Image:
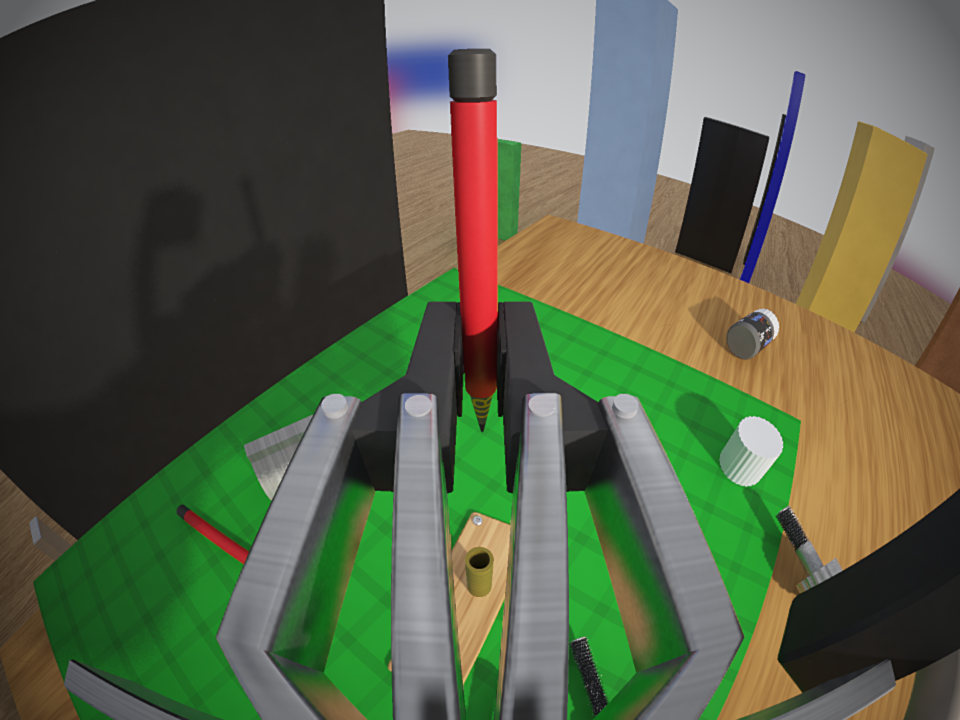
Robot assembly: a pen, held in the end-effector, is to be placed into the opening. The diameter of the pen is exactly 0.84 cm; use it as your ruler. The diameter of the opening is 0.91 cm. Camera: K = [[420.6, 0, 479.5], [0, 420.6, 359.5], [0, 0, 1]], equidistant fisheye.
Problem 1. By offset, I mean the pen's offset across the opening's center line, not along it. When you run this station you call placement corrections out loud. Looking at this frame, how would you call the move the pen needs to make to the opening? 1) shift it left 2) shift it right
1
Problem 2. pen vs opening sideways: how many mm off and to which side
0.9 mm, right
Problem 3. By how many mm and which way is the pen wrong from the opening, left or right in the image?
0.9 mm right
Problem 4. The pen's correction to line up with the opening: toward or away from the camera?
Toward
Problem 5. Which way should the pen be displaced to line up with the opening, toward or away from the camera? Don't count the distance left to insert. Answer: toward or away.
toward
